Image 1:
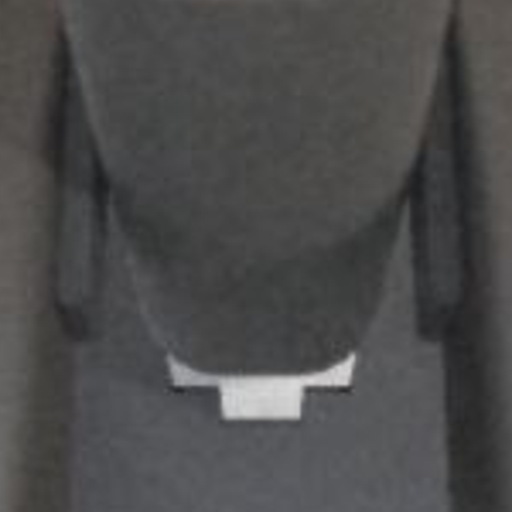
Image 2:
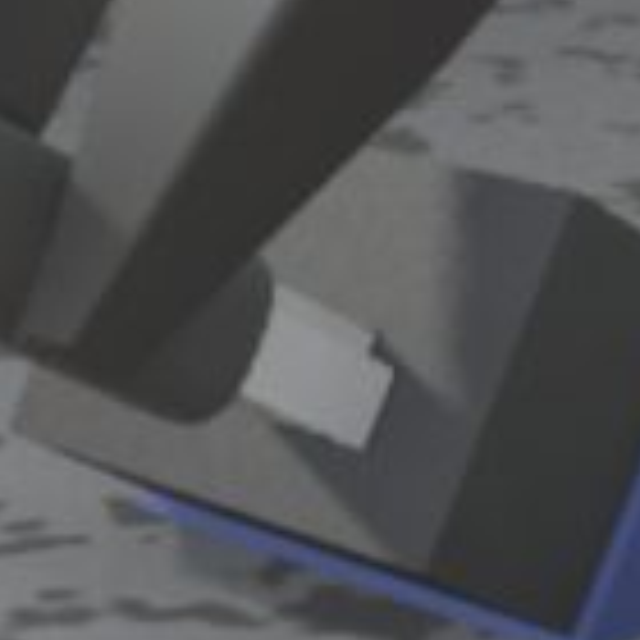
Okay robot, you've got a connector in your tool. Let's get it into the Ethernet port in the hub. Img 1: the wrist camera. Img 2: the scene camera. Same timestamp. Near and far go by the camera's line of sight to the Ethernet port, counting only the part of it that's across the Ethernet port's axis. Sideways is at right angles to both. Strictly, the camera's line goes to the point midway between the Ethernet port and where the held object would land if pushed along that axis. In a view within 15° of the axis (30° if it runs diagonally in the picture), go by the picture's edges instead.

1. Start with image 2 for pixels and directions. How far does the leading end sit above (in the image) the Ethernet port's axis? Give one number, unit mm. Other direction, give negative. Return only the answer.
0

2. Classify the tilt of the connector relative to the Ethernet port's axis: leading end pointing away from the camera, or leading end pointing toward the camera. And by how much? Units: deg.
0 deg

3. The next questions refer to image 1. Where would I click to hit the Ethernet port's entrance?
(261, 341)

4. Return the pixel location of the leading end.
(261, 339)

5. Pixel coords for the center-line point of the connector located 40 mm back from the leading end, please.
(257, 56)

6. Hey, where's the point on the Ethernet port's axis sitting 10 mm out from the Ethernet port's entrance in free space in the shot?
(261, 293)

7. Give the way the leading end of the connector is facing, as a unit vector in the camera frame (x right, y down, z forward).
[0.02, 0.40, 0.92]

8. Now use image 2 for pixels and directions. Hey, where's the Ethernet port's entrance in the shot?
(331, 394)

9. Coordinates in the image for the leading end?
(329, 395)

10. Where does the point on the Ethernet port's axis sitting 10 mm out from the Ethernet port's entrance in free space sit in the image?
(247, 354)

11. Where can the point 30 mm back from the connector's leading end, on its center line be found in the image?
(63, 267)

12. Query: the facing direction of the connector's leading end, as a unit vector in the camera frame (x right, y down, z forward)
[0.71, 0.21, 0.67]

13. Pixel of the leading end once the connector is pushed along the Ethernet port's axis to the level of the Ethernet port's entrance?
(330, 396)

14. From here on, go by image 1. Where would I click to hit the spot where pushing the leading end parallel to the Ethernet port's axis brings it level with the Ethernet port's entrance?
(261, 339)

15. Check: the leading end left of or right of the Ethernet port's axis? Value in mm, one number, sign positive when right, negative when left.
0
